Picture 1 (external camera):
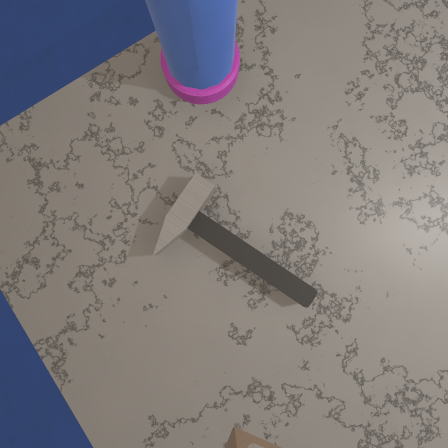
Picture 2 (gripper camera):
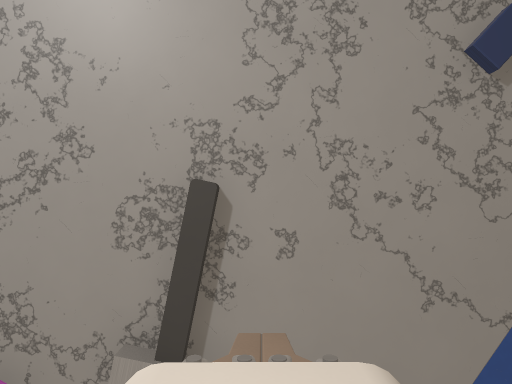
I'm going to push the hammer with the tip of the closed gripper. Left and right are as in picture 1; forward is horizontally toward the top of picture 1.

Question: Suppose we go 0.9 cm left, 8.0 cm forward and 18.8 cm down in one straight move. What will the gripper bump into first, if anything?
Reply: The hammer
